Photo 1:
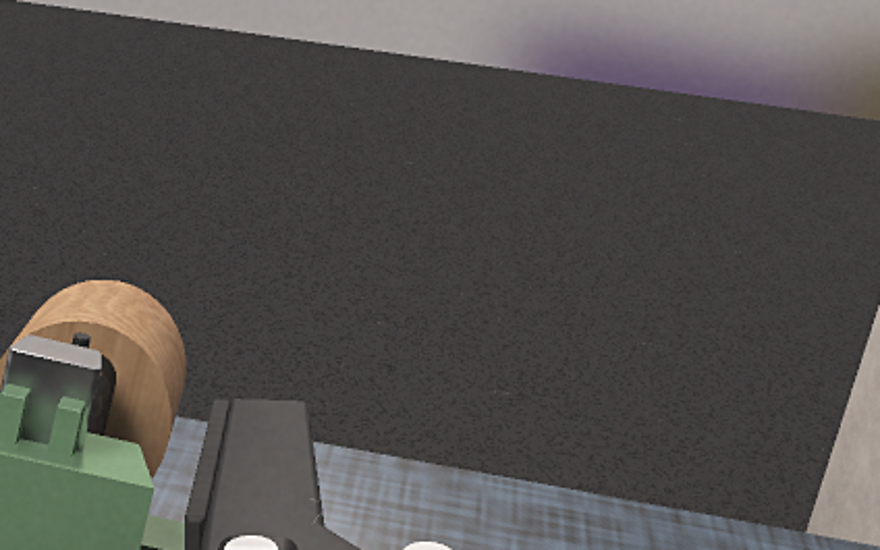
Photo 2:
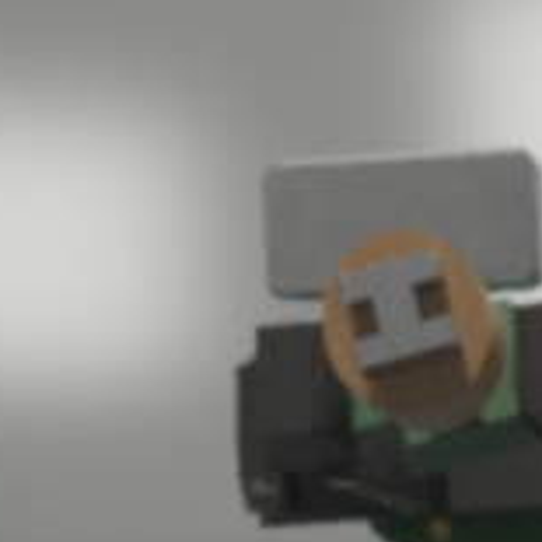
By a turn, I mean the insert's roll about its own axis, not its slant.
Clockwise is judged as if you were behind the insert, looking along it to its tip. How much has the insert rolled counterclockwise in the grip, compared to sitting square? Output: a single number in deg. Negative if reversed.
-12

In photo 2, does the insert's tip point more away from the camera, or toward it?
toward
